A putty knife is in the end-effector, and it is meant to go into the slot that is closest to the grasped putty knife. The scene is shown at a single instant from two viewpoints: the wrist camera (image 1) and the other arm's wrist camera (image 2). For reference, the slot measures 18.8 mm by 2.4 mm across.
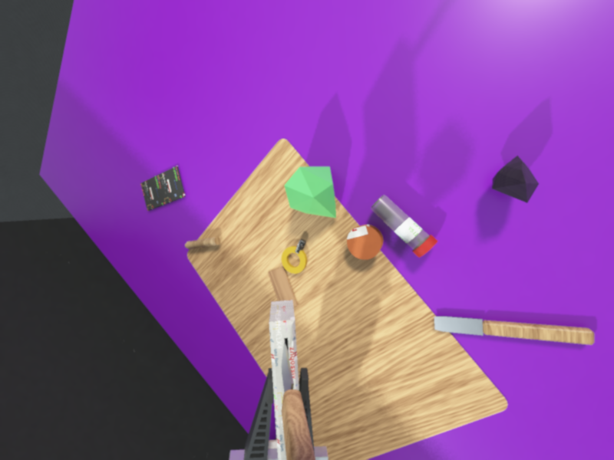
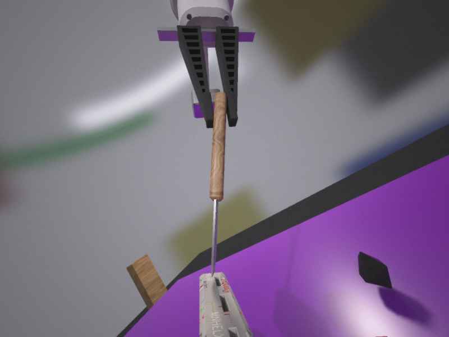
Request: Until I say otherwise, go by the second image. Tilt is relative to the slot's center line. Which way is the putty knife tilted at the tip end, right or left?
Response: Left
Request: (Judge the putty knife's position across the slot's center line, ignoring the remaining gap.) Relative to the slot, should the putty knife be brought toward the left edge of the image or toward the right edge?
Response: It should be brought toward the right edge.
